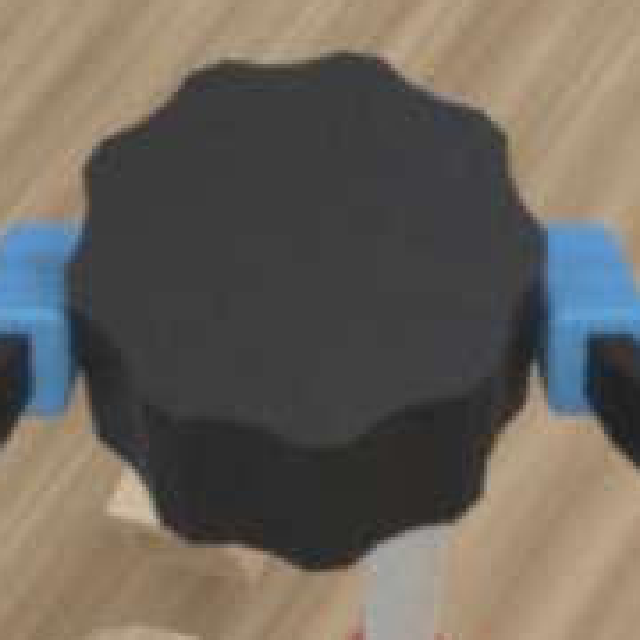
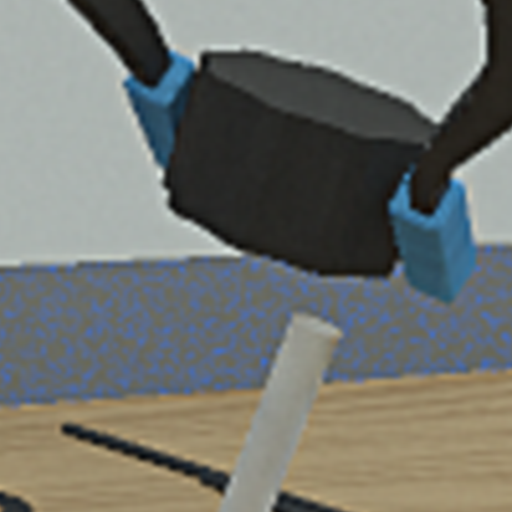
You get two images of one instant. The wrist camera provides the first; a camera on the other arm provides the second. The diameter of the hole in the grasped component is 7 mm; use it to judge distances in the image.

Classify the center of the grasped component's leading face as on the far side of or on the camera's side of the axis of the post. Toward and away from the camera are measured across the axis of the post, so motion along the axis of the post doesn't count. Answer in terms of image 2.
far side
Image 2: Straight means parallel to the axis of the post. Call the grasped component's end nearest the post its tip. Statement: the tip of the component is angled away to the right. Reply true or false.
true
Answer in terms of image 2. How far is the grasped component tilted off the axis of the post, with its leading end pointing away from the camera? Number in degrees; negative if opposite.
3
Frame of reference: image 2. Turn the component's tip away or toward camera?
toward
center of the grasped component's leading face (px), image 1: (307, 374)
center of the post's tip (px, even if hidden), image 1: (415, 424)
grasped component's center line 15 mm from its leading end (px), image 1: (304, 263)
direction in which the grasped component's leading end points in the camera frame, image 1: [0.01, 0.57, 0.82]
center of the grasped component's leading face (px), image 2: (280, 227)
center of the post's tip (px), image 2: (316, 325)
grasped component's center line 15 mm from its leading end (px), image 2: (315, 120)
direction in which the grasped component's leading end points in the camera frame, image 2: [-0.29, 0.90, 0.33]
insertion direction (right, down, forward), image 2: [-0.33, 0.90, 0.28]
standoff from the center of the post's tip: 10 mm
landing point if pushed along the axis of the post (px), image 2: (253, 299)
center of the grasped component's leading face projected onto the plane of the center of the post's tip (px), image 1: (307, 448)
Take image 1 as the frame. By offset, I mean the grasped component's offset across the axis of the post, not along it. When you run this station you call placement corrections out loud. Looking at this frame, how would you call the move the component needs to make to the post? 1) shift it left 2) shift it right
2
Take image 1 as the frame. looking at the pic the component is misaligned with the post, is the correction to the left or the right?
to the right
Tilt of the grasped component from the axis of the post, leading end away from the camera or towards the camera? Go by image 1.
away
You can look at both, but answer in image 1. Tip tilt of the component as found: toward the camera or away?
As found, the tip is tilted 4° away from the camera.
